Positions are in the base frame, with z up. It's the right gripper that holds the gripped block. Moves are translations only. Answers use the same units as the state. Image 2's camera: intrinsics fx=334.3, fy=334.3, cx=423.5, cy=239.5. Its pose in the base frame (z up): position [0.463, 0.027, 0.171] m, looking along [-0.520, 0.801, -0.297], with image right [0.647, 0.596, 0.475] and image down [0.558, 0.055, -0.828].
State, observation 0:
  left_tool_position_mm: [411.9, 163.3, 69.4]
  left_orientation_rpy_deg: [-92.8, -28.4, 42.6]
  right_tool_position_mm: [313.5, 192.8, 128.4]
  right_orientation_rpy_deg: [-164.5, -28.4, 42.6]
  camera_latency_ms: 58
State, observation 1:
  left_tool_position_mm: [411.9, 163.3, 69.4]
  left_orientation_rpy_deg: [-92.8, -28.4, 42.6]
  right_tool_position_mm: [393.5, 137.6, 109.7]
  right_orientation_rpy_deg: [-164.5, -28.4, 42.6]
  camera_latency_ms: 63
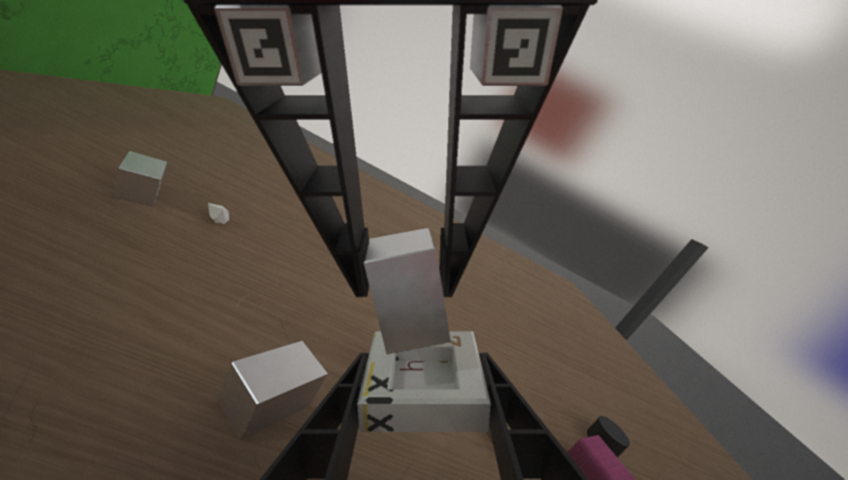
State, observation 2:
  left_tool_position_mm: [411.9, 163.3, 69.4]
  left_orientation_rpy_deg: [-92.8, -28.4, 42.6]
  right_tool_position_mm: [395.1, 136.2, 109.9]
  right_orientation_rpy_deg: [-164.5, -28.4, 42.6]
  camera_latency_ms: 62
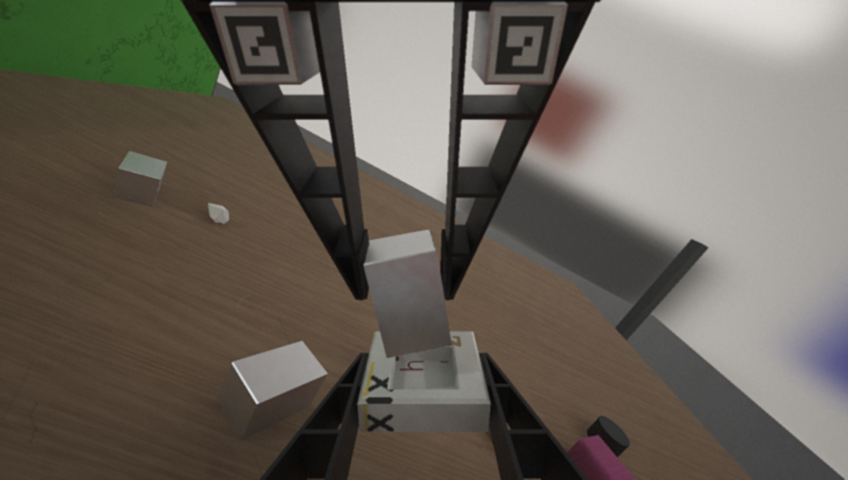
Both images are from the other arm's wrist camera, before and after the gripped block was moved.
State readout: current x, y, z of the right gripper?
[395.1, 136.2, 109.9]
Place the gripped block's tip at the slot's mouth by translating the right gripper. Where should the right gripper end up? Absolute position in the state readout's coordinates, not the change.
[402.7, 143.9, 95.9]
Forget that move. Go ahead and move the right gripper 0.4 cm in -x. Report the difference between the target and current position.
[-4.0, 0.0, 0.0]
